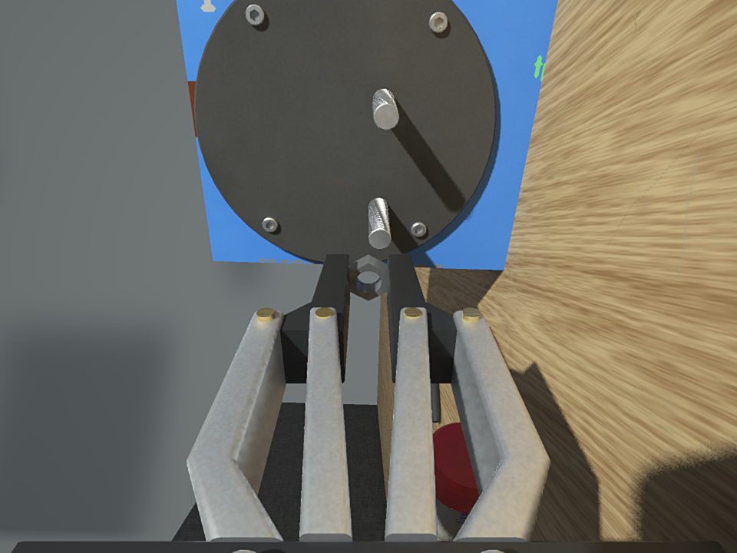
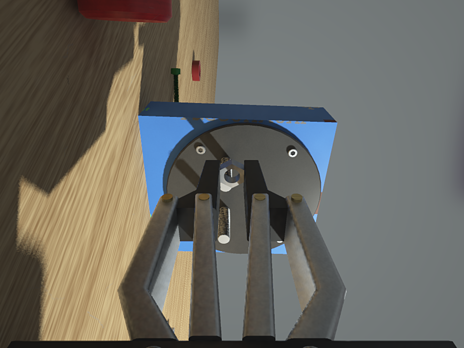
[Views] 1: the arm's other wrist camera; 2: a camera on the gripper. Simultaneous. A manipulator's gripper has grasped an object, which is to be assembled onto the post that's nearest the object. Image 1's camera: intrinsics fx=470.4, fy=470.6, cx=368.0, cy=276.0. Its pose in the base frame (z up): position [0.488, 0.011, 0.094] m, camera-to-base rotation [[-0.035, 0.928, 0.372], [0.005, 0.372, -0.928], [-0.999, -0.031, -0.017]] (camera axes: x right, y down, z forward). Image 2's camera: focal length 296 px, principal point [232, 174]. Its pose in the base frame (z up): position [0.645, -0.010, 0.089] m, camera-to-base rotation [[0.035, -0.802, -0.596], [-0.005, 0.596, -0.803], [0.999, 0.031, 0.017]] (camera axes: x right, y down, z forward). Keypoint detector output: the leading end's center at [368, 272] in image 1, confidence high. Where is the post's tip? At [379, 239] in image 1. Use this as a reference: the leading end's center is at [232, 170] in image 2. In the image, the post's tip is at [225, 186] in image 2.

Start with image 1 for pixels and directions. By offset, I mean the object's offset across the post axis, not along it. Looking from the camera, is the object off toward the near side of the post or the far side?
Far side
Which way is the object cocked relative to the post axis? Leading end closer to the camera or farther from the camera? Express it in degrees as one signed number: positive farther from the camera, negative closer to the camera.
0.0
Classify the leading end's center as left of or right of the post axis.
Left
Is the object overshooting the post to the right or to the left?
left
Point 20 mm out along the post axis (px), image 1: [381, 266]
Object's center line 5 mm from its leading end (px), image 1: [368, 279]
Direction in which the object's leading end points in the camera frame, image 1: [0.00, -0.49, 0.87]
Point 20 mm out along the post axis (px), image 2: [224, 206]
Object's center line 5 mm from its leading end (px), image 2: [232, 174]
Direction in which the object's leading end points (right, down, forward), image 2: [0.00, -0.49, 0.87]
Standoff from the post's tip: 2.3 mm
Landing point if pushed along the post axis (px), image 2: [232, 168]
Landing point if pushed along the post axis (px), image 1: [368, 269]
